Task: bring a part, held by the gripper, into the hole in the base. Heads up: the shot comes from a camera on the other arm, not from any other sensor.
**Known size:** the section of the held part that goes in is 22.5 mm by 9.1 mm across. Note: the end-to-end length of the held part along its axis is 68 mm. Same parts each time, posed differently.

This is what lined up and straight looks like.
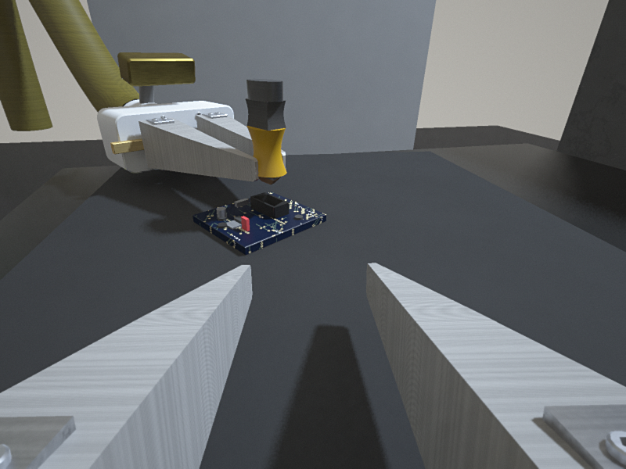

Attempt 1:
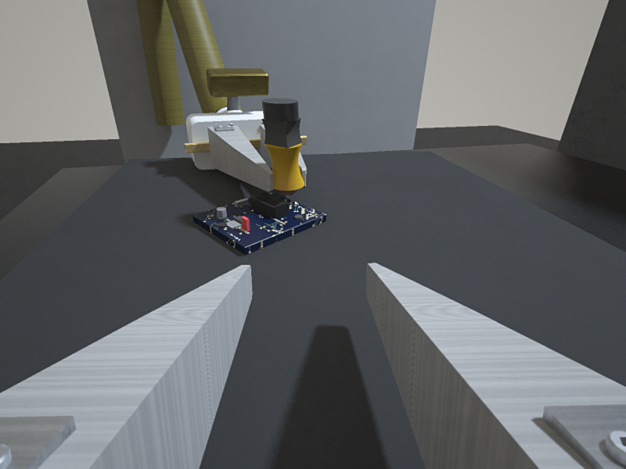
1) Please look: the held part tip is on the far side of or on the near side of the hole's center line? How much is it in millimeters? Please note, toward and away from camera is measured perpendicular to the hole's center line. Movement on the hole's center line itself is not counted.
10 mm to the far side
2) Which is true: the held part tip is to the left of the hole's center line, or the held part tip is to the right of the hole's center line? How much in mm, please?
14 mm right
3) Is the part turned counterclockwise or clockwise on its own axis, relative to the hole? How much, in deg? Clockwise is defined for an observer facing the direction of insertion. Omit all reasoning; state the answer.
5 degrees counterclockwise
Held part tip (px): x=287, y=193
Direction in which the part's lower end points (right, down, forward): [0.04, 0.86, 0.51]

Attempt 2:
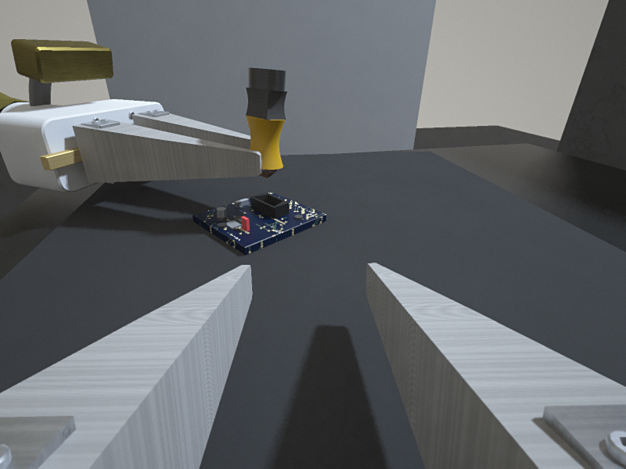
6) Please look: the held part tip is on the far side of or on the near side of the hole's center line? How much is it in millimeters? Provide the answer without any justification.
5 mm to the near side
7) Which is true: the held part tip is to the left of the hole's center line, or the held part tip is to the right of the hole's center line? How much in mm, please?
3 mm left
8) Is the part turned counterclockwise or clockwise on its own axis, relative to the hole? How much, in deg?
0 degrees
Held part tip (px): x=263, y=175
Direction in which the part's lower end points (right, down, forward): [-0.09, 0.91, 0.40]

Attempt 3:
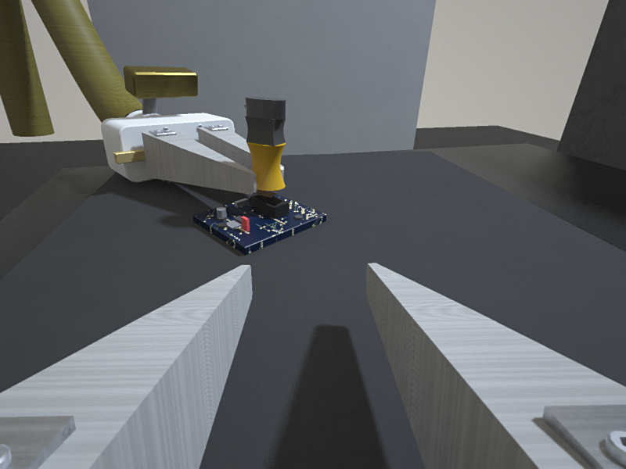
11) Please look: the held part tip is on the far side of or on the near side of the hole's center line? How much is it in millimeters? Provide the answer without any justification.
4 mm to the far side
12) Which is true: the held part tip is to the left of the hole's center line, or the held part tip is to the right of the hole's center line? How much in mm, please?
2 mm left
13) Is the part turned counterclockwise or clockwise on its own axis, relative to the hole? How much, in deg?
19 degrees counterclockwise
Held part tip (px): x=266, y=195
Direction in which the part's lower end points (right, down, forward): [-0.05, 0.90, 0.44]
